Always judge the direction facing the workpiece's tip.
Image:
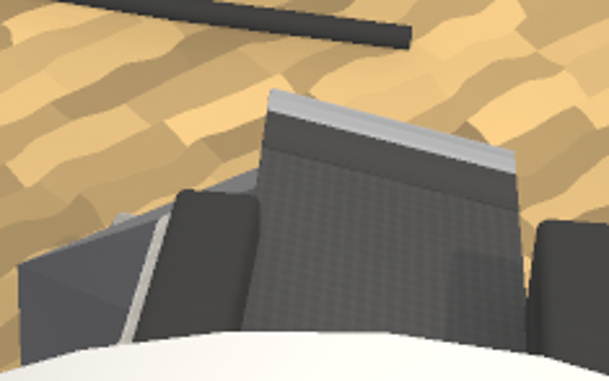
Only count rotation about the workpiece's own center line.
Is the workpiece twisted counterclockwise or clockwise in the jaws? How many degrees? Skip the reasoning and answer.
13° counterclockwise
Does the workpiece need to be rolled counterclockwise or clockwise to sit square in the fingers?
Clockwise
